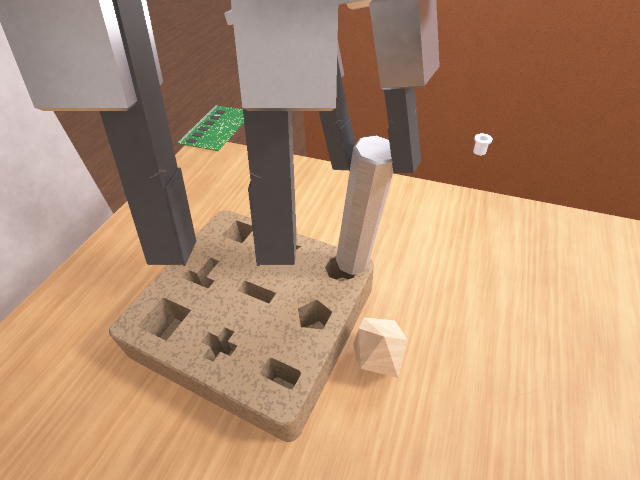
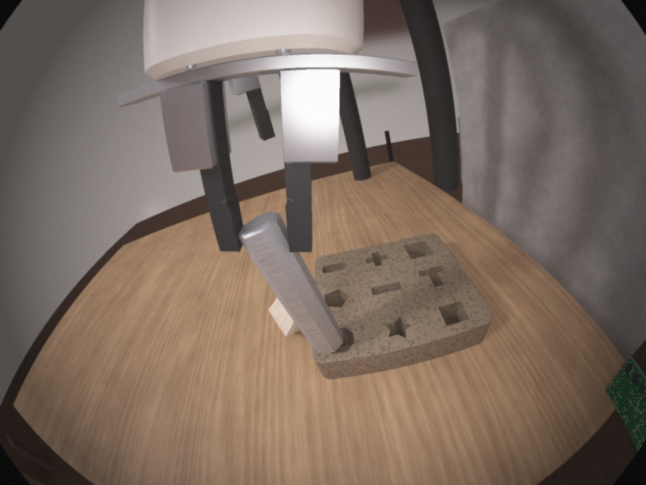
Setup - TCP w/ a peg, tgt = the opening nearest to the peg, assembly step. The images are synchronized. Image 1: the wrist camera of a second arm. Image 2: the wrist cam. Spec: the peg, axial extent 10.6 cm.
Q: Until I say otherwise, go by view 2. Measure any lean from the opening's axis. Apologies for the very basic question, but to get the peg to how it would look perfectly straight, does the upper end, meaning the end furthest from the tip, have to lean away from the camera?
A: No
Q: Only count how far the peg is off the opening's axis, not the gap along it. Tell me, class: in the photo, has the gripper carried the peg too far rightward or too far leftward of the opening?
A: It has carried it too far leftward.
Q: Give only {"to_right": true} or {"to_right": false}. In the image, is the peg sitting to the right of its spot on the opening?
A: {"to_right": false}
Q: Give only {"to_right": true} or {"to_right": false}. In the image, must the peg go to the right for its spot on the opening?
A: {"to_right": true}
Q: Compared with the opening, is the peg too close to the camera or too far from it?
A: Too close
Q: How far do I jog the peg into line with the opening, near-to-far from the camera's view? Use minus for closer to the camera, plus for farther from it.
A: +2 mm
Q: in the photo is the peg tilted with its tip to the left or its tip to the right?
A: right
